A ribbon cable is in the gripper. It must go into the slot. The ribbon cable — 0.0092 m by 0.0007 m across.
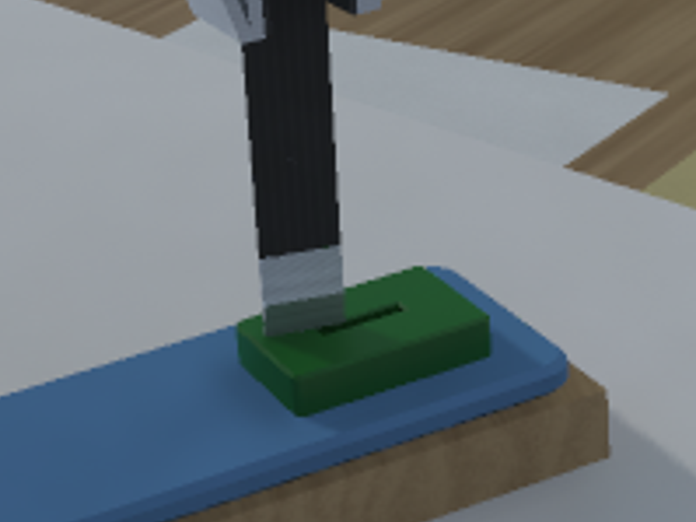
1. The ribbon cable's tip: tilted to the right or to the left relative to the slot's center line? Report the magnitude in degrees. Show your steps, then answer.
Tip at (305,327)
30 mm back along its center line: (288,87)
If it were straight, that would be at (280,77)
The difference has a component of 7.7 px to the right
At about 9.51 px/mm, that's 7.7 / 9.51 = 0.8 mm
Its top leans asin(0.8 / 30) = 2° that way, so its tip points to the left
Answer: Left, 2°
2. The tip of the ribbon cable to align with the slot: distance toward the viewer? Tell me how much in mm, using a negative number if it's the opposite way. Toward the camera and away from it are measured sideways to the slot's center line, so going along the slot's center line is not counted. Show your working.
Tip at (305,327), slot at (361,318)
Gap along the axis ≈ 0.2 mm
Pushed straight in, it lands at (305,329)
Its miss has a component of 5.7 px toward the viewer
Scale that way ≈ 4.17 px/mm
Offset = 5.7 / 4.17 = 1.4 mm
Answer: -1.4
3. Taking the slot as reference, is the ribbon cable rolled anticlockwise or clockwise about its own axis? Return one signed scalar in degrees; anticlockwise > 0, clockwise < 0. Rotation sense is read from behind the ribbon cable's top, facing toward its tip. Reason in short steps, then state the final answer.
Across its tip, its midline runs from (265,335) to (344,320)
Matched to the slot, that would run from (268,340) to (341,316)
So it's rolled about 13° clockwise
Answer: -13
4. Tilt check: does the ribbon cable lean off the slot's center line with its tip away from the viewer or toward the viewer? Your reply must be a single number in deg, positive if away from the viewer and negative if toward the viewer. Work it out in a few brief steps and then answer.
If it were straight, the ribbon cable would be seen about 62° from end-on
It's seen about 57° from end-on
Its top leans 62 - 57 = 5° toward the viewer, so its tip points away from the viewer
Answer: +5
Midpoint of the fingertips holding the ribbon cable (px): (286,11)
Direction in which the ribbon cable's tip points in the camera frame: [0.06, 0.86, 0.51]
